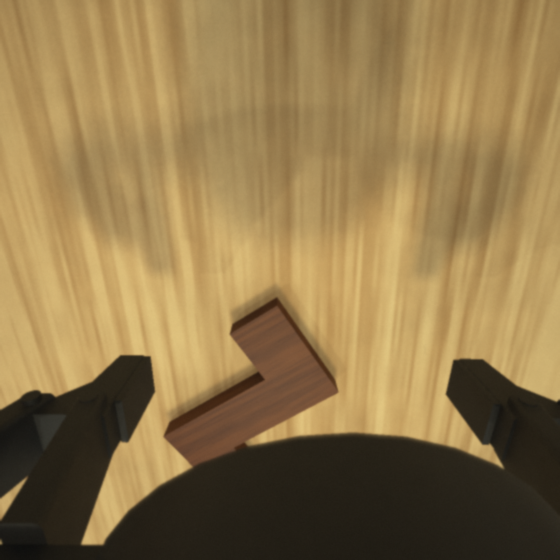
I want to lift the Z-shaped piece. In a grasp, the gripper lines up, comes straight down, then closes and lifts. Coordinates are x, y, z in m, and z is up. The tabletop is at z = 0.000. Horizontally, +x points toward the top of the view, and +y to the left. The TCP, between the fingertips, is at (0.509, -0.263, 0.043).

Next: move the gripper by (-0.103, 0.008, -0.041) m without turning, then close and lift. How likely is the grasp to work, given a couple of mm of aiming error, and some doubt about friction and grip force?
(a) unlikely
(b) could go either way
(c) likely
a

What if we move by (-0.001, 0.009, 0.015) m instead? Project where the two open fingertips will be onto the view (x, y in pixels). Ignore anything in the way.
(106, 407) and (442, 410)

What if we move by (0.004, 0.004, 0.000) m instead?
(141, 363) and (440, 366)
